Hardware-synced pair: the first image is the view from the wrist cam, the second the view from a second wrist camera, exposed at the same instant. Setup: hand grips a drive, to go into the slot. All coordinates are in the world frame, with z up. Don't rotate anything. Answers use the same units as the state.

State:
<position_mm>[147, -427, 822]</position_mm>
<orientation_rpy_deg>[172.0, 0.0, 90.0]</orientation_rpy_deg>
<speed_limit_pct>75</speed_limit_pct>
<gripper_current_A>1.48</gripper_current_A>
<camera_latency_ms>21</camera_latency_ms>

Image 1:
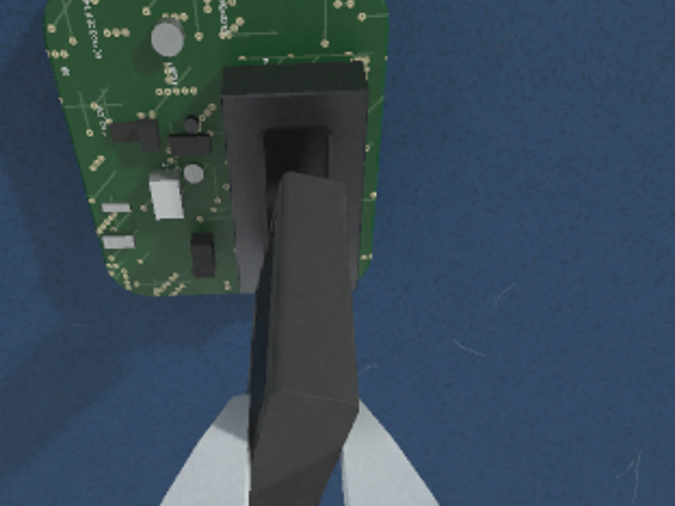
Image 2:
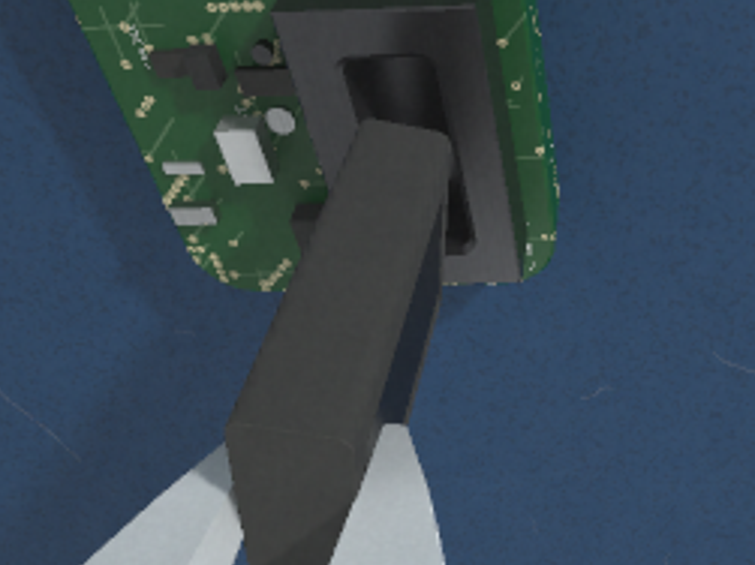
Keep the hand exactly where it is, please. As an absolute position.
[147, -427, 822]

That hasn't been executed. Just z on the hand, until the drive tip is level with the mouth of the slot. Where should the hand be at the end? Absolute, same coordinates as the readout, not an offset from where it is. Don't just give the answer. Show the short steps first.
Now at [147, -427, 822]
Move by [0, 0, -10]
x: 147 + 0 = 147
y: -427 + 0 = -427
z: 822 - 10 = 812
Answer: [147, -427, 812]
